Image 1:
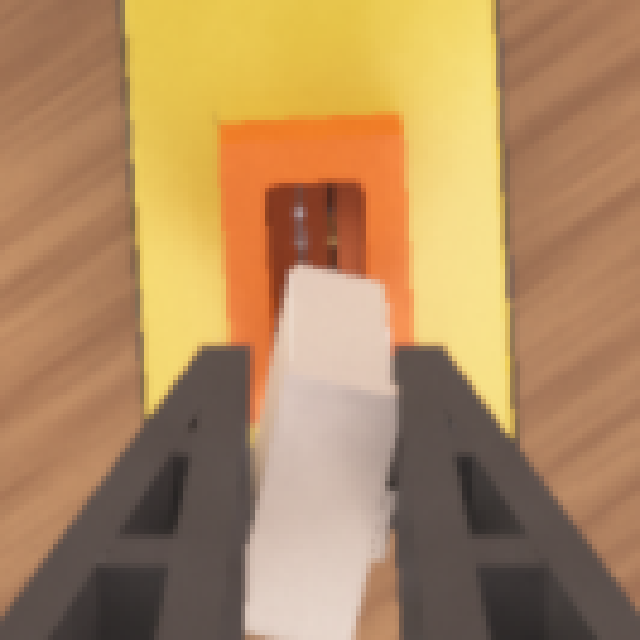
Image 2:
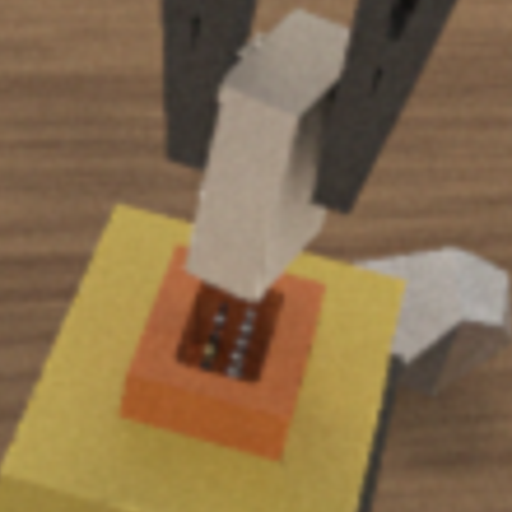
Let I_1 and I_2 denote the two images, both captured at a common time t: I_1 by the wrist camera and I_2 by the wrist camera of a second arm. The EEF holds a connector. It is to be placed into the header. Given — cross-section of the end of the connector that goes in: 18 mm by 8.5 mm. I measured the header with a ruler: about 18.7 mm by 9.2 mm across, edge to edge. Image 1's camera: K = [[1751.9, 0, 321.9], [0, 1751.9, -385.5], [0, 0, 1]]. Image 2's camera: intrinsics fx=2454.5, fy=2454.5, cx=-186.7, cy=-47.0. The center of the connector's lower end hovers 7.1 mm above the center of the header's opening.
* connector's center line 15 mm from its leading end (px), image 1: (317,453)
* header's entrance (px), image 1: (318,281)
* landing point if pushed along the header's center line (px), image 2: (242,303)
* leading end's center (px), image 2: (253,249)
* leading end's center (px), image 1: (318,372)
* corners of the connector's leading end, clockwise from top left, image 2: (253,196), (323,226), (254,305), (181,271)
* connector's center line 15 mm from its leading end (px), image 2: (280,135)
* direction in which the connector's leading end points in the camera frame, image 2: [-0.10, 0.86, 0.50]
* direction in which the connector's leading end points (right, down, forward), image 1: [0.00, 0.00, 1.00]
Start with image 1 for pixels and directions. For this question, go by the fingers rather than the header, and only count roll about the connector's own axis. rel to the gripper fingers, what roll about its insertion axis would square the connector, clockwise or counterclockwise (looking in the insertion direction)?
counterclockwise
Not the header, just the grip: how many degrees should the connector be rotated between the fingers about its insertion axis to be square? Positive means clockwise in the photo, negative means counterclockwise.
-12.1°
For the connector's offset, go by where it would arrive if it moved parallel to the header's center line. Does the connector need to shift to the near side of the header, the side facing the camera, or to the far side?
near
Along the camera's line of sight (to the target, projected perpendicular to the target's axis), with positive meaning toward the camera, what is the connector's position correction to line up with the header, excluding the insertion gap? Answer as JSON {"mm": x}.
{"mm": 5}
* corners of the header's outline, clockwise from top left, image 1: (263,184), (363,179), (373,377), (274,382)
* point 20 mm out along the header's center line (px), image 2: (263,169)
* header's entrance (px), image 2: (230,326)
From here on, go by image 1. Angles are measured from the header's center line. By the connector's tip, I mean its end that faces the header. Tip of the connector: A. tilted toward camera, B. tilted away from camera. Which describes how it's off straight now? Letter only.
B
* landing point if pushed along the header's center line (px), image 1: (316,334)
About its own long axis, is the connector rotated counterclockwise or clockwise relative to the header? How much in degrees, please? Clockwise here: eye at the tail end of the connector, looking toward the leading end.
clockwise, 14.9 degrees
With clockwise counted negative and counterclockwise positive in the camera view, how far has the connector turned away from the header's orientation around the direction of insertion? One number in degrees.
-14.9°
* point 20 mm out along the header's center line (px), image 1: (323,388)
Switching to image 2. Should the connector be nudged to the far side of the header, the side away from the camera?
No
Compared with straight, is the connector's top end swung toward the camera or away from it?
The top end is swung toward the camera.
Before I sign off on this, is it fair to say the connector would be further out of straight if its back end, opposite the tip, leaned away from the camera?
No
